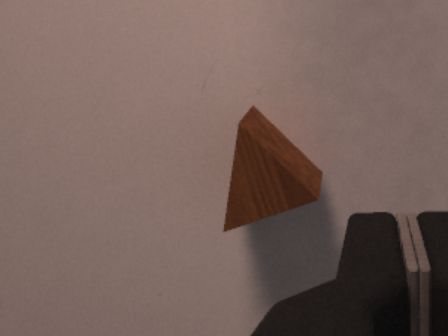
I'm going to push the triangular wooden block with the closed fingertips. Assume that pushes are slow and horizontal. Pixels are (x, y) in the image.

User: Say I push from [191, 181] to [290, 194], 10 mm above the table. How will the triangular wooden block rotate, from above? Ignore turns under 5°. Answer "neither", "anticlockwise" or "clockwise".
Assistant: anticlockwise
